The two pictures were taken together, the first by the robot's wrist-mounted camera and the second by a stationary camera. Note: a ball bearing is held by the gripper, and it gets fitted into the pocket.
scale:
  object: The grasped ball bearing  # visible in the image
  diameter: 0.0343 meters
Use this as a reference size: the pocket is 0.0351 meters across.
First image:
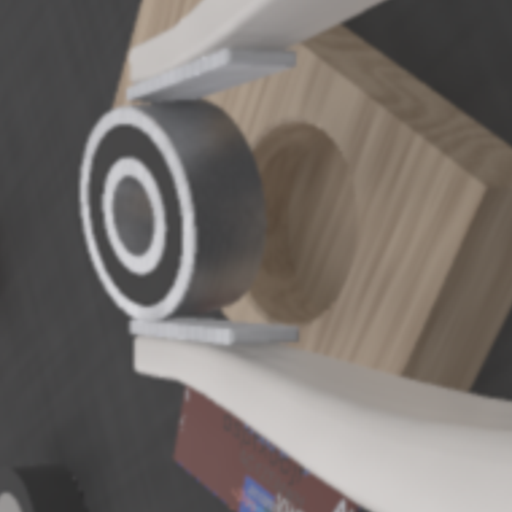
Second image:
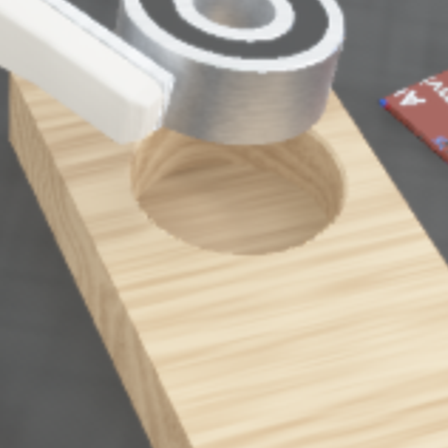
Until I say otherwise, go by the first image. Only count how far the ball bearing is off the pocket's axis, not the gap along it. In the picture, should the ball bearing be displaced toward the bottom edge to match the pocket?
Yes

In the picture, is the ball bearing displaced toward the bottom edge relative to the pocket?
No

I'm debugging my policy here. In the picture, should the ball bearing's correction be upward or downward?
Downward

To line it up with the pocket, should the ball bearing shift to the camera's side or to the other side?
the other side

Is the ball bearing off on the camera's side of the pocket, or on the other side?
the camera's side

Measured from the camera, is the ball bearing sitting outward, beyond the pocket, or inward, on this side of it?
Inward

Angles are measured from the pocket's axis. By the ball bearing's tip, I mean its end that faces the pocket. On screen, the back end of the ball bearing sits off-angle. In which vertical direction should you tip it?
Up

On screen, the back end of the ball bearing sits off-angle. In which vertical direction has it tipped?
Down

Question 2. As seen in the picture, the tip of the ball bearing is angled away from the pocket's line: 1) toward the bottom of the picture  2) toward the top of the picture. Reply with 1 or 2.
2
